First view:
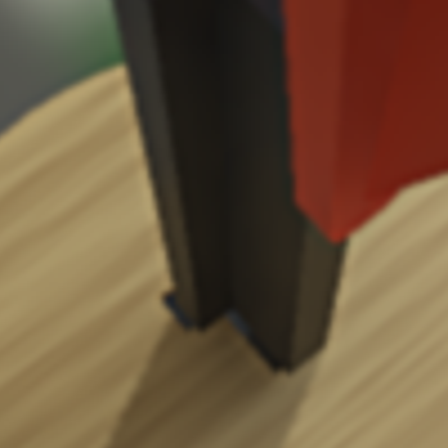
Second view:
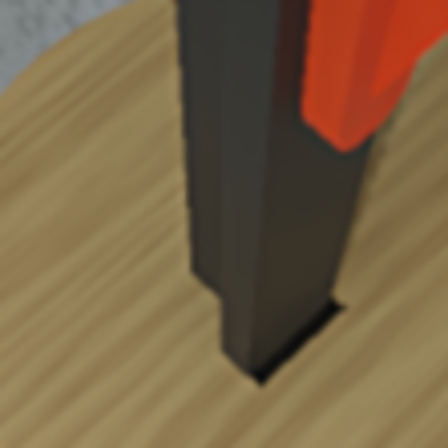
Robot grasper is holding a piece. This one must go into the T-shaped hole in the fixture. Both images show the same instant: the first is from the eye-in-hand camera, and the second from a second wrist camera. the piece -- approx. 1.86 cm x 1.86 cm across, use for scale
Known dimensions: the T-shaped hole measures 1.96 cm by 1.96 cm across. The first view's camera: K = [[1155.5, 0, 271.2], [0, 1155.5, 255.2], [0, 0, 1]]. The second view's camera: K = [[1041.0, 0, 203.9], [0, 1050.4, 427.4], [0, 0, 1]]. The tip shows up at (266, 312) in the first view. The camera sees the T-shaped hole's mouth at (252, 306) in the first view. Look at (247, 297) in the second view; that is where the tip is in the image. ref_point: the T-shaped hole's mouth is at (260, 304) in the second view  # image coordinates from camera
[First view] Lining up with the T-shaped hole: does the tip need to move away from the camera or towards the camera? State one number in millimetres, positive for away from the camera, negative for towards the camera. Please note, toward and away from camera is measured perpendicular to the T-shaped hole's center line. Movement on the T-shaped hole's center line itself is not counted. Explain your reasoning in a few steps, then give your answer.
The first view: tip at (266, 312), T-shaped hole at (252, 306)
The second view: tip at (247, 297), T-shaped hole at (260, 304)
Let g be the gap along the axis, d the offset away from the first view's camera, and s the offset to the right in the first view
s ≈ 2.0 mm
In the first view it looks -1.1 mm out along the axis: 0.29 g + 0.96 d - 0.02 s = -1.1
In the second view it looks 0.8 mm out along the axis: 0.41 g - 0.89 d - 0.22 s = 0.8
Solving: g = 0.4 mm, d = -1.2 mm
=> 1.2
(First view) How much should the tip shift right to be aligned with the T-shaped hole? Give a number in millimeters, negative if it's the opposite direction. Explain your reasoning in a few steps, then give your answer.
Tip at (266, 312), T-shaped hole at (252, 306)
Gap along the axis ≈ 0.4 mm
Pushed straight in, it lands at (266, 313)
Its miss has a component of 13.6 px right
Scale that way ≈ 6.92 px/mm
Offset = 13.6 / 6.92 = 2.0 mm
=> -2.0
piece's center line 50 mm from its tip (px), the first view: (270, 169)
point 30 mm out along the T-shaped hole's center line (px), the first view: (249, 234)
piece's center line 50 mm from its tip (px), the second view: (260, 116)
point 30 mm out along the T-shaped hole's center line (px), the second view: (272, 208)
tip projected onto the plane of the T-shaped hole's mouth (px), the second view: (247, 298)
